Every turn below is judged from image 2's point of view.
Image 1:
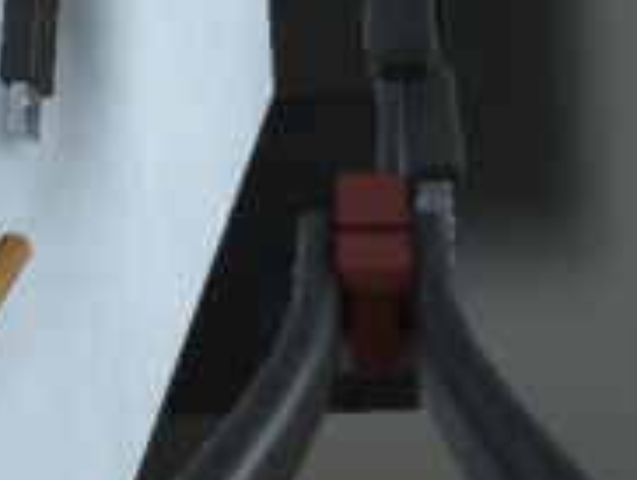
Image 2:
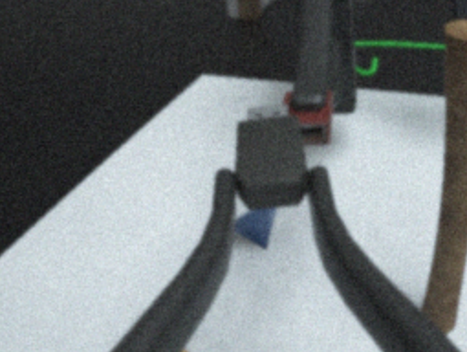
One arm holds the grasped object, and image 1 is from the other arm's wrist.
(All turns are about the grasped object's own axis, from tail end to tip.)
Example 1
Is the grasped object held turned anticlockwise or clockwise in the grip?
Anticlockwise
